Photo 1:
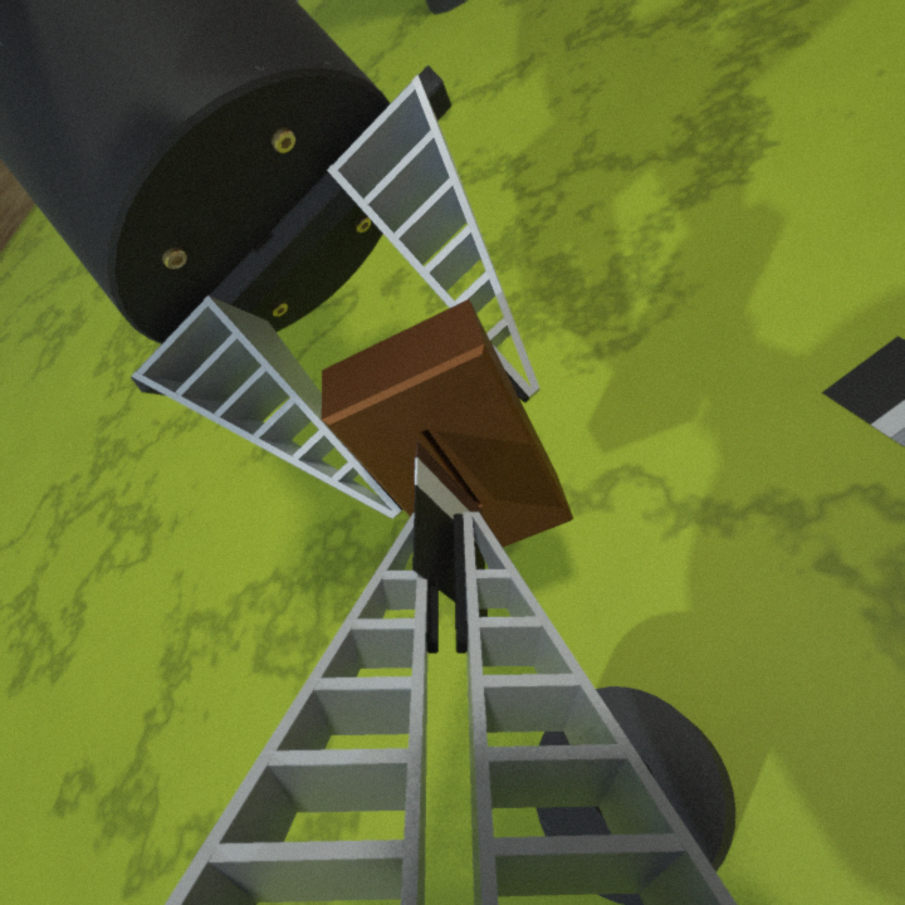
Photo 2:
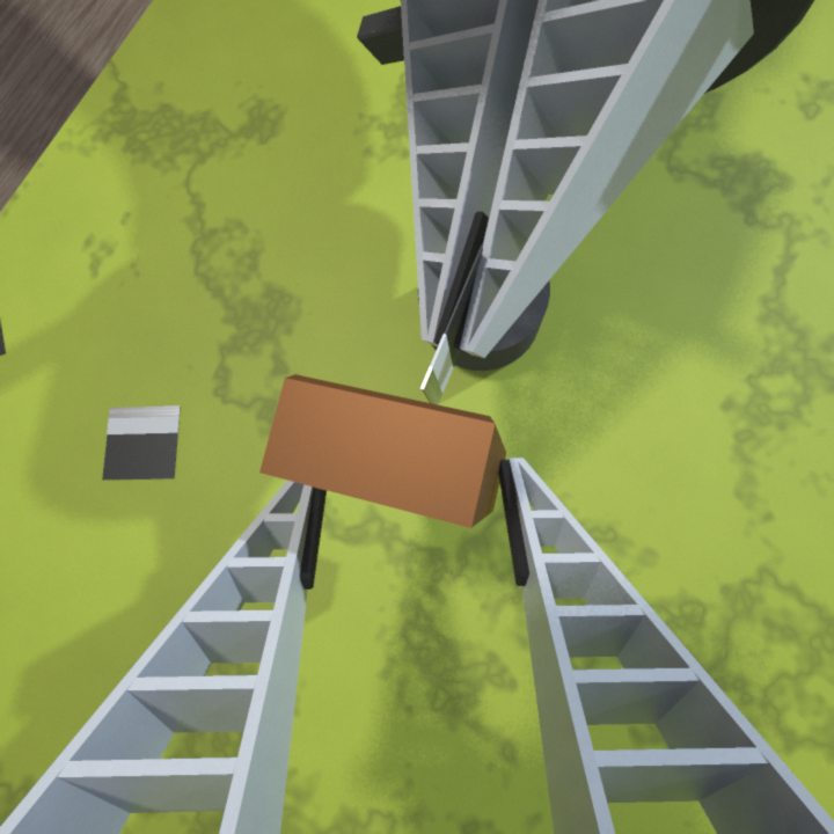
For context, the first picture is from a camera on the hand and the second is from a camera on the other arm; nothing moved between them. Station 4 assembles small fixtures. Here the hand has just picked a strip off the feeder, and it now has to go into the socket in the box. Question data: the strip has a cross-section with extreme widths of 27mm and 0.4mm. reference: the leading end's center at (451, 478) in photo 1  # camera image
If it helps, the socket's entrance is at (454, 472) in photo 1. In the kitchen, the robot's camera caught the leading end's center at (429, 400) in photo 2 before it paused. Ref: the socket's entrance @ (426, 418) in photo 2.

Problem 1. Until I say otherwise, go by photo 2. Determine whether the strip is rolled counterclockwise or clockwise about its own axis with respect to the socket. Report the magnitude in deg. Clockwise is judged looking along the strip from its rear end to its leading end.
5° counterclockwise
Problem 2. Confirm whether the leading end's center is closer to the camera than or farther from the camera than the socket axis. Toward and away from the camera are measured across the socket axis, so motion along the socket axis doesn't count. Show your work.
Photo 2: leading end at (429, 400), socket at (426, 418)
Photo 1: leading end at (451, 478), socket at (454, 472)
Let g be the gap along the axis, d the offset away from photo 2's camera, and s the offset to the right in photo 2
s ≈ -0.2 mm
In photo 2 it looks 3.4 mm out along the axis: 1.0 g - 0.09 d = 3.4
In photo 1 it looks 1.2 mm out along the axis: 0.75 g + 0.58 d + 0.31 s = 1.2
Solving: g = 3.2 mm, d = -2.0 mm
Final answer: closer
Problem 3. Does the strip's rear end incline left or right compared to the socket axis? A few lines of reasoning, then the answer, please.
Leading end at (429, 400)
10 mm back along its center line: (449, 353)
If it were straight, that would be at (441, 351)
The difference has a component of 8.2 px right
At about 5.15 px/mm, that's 8.2 / 5.15 = 1.6 mm
Its rear end leans asin(1.6 / 10) = 9° that way, so its leading end points left
Final answer: right
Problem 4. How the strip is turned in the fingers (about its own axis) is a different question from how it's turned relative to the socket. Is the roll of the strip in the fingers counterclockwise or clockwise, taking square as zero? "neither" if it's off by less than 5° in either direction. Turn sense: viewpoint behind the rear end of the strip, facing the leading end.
counterclockwise
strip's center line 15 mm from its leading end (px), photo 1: (452, 542)
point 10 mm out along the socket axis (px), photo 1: (461, 509)
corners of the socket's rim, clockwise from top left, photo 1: (421, 432), (427, 430), (481, 505), (476, 507)
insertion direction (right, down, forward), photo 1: [-0.16, -0.71, 0.68]
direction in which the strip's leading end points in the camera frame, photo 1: [-0.02, -0.78, 0.63]
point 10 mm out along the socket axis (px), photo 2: (438, 369)
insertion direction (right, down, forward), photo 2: [-0.23, 0.97, -0.09]
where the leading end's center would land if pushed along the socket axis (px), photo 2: (425, 417)
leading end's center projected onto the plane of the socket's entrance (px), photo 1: (449, 466)
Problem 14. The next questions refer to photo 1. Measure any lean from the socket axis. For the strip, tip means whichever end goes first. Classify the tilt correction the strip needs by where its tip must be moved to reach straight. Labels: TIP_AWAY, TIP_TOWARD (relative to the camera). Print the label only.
TIP_AWAY
